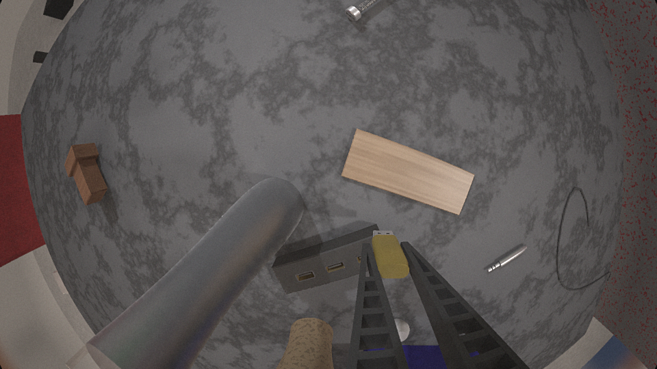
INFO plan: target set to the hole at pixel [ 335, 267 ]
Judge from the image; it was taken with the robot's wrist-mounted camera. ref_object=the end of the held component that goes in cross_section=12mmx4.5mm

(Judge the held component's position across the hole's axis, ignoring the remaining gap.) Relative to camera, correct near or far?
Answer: Far
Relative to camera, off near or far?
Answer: Near
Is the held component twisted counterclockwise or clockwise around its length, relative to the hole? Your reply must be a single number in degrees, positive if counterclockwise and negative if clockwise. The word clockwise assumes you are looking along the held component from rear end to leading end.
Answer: -22
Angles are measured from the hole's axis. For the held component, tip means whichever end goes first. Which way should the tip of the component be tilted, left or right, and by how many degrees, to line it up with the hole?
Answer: Left, 3 degrees
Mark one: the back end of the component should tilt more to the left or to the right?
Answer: right
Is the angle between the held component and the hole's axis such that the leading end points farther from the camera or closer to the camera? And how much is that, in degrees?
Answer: Farther, 4 degrees
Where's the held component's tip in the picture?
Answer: (382, 233)
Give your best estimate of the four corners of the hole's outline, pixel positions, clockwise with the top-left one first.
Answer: (325, 267), (342, 262), (344, 267), (328, 272)
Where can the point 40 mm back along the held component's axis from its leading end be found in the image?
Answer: (391, 261)
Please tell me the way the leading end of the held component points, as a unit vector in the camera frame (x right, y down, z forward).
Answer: [0.11, -0.13, 0.98]
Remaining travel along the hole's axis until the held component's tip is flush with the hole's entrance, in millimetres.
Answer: 8 mm
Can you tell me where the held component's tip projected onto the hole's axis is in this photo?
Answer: (334, 273)
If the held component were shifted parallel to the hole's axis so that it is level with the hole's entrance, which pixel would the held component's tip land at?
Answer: (380, 229)
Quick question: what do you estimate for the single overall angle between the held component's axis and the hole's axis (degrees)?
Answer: 5 degrees
